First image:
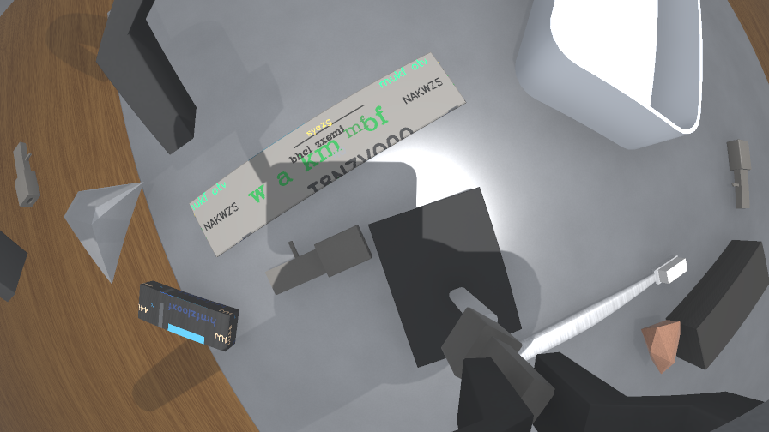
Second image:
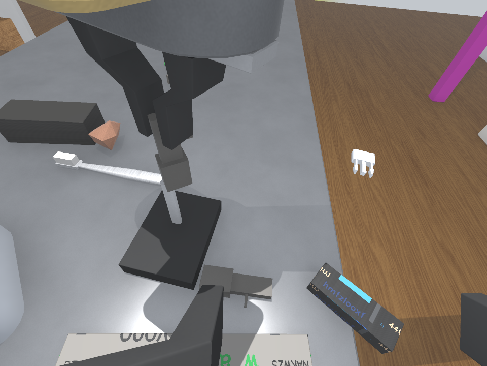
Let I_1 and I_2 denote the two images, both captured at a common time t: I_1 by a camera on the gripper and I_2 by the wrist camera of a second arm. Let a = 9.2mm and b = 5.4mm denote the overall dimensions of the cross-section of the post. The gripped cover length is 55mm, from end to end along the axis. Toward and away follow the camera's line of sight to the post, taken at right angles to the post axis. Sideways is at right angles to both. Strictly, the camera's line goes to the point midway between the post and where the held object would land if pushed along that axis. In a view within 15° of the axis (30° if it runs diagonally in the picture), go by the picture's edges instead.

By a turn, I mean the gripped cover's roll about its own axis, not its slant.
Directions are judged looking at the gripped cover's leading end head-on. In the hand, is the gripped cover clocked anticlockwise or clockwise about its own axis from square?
Anticlockwise

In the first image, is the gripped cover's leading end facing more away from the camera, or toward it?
Away

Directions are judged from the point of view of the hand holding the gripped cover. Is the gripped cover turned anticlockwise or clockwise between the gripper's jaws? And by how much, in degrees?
29 degrees clockwise

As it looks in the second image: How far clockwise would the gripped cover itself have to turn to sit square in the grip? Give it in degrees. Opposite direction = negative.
-29
